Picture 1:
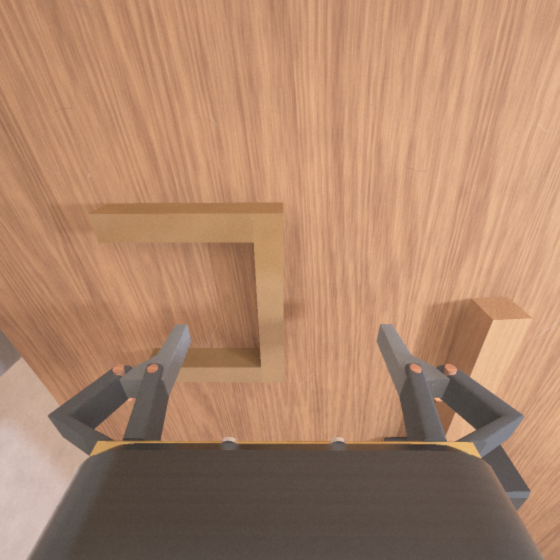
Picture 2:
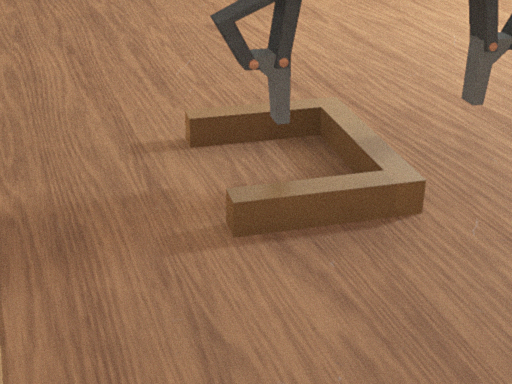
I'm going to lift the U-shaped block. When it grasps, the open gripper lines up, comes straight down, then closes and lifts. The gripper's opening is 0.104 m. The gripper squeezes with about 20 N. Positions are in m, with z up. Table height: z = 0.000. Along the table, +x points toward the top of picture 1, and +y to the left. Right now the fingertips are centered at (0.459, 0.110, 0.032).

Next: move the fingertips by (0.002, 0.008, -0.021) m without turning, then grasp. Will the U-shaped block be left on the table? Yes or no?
No

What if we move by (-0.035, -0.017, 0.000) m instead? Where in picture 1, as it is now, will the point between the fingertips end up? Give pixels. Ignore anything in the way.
(311, 376)

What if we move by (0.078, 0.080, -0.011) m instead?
(103, 182)

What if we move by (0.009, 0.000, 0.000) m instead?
(283, 319)

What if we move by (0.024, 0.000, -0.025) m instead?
(283, 273)
